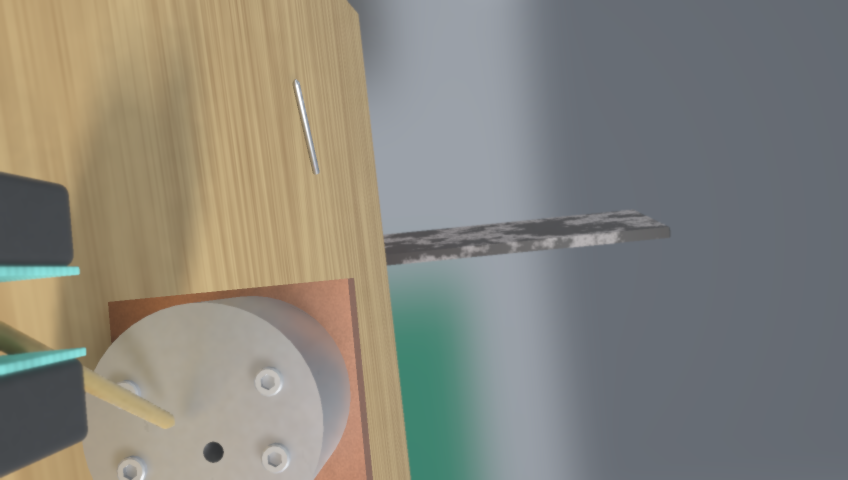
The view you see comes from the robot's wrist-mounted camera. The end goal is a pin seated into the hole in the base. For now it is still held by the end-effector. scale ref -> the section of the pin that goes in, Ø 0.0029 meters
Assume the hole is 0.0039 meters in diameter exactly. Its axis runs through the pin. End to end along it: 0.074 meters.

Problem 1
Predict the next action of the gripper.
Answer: Swing the pin's back end 19 degrees toward the bottom of the picture, pivoting on its leading end. Move the pin 6.3 mm to the right and 5.6 mm toward the bottom of the picture. Then guide it straight in.
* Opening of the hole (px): (213, 452)
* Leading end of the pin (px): (174, 424)
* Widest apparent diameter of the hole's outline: 21 px
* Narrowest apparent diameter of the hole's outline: 21 px
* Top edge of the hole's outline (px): (213, 441)
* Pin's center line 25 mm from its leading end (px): (123, 398)
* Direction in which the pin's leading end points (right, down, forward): [0.03, 0.36, 0.93]
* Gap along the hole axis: 3.4 mm
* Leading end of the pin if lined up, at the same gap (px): (207, 456)
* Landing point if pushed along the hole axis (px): (180, 421)
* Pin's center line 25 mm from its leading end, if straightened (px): (117, 455)
